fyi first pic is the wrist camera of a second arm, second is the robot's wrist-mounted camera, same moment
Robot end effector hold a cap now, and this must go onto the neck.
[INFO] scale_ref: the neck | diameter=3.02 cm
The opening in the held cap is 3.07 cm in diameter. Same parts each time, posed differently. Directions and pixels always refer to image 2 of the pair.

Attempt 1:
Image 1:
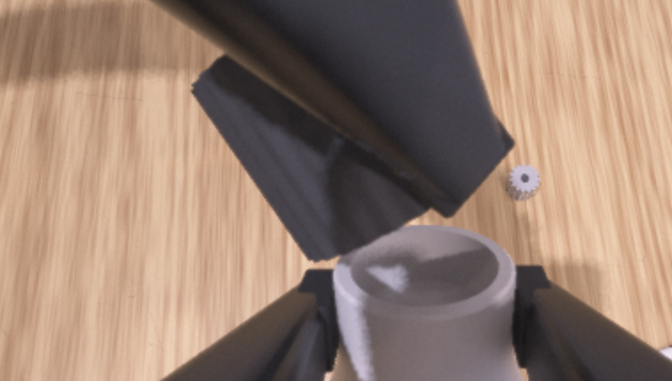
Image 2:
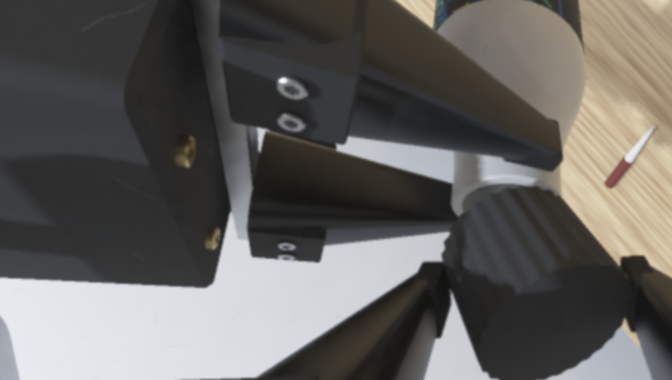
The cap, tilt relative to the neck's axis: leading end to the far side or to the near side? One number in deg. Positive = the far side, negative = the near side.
24.0
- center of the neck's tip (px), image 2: (507, 208)

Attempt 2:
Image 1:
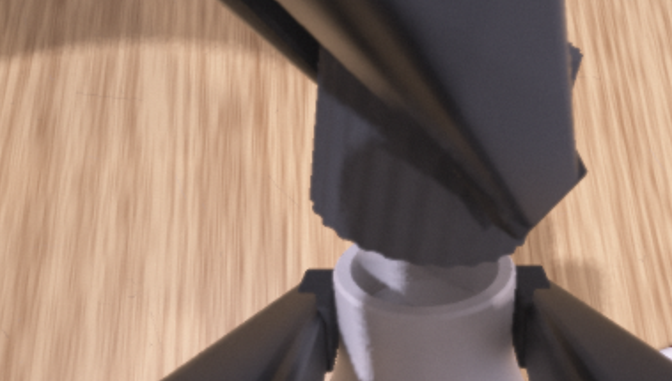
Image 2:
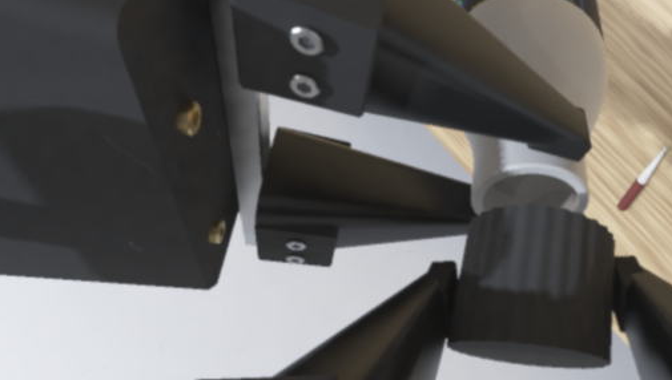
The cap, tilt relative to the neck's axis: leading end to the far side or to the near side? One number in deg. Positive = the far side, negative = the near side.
-7.5
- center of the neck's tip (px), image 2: (530, 204)
